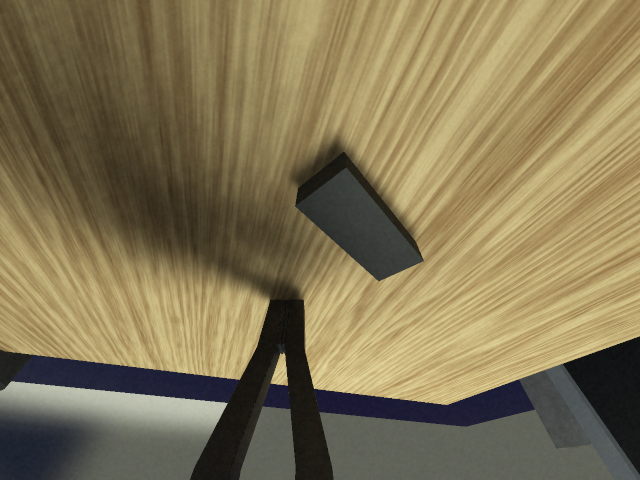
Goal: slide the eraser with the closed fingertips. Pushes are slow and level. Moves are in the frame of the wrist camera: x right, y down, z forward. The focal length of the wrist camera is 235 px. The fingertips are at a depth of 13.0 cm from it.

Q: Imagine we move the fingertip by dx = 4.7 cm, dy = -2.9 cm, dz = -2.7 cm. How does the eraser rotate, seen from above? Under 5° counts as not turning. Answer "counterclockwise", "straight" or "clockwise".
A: counterclockwise

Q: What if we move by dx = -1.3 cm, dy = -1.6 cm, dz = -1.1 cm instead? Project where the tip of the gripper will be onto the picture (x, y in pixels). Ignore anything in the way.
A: (259, 279)
